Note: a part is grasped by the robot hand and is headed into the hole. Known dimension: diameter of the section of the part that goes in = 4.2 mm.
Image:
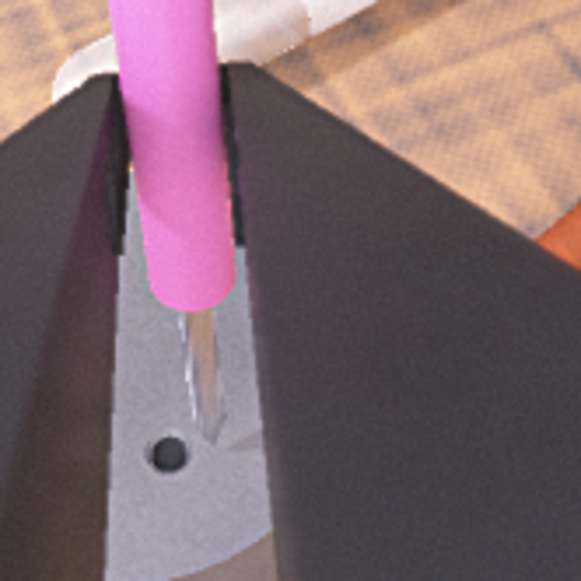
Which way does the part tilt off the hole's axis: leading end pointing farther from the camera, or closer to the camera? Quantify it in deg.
7° closer
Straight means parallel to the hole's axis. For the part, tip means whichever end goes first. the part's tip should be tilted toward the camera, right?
no
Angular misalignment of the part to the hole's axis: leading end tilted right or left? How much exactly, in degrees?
1° left
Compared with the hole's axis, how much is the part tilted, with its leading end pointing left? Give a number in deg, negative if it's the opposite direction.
1
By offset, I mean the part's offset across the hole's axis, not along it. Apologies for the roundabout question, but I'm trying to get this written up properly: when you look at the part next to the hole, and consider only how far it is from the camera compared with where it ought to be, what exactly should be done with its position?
Move it farther from the camera
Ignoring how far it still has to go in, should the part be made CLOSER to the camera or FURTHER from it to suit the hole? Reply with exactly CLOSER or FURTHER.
FURTHER
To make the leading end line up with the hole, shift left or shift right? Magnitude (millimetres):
5.8 mm left
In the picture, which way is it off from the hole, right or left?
right
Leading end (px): (212, 445)
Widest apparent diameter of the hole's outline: 37 px
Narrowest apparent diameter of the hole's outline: 35 px
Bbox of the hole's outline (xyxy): [150, 433, 187, 469]
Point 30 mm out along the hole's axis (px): (146, 337)
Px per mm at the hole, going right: 7.5
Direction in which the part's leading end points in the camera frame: [0.08, 0.77, 0.63]
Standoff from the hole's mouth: 2.0 mm
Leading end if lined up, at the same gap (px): (167, 444)
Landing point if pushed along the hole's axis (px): (213, 451)
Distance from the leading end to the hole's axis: 5.9 mm
